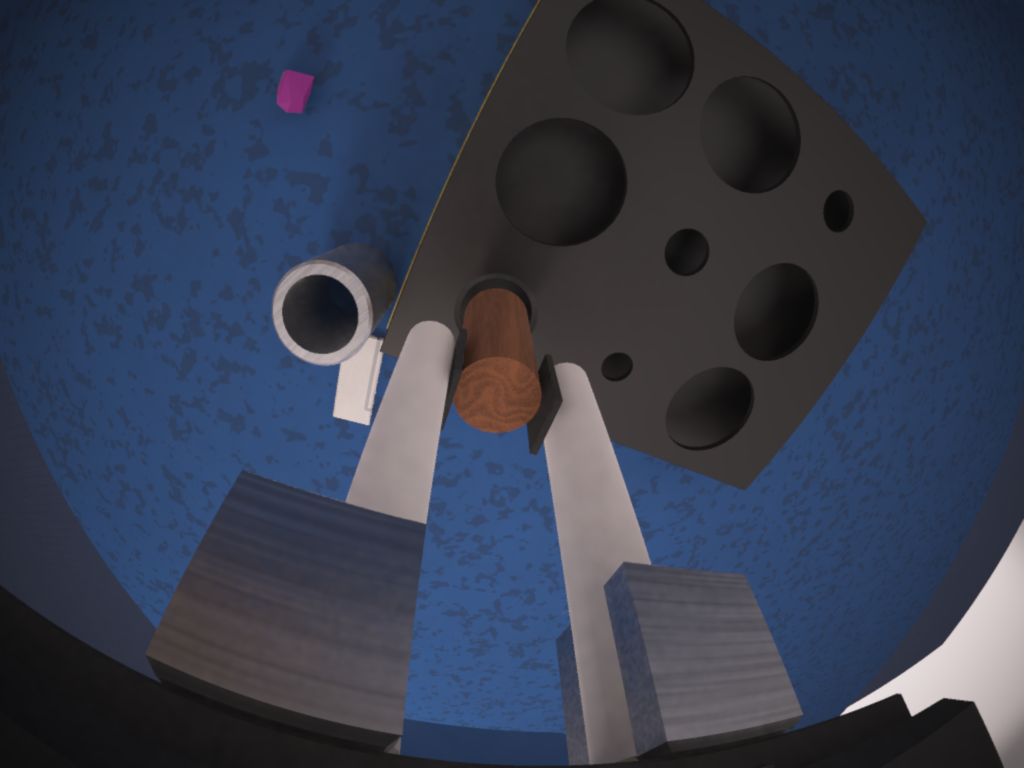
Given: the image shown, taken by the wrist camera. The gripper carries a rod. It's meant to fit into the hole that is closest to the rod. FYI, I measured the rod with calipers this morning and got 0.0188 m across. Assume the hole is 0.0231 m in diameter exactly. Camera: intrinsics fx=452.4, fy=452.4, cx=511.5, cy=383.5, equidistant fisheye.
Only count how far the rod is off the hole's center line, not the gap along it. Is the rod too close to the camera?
Yes.
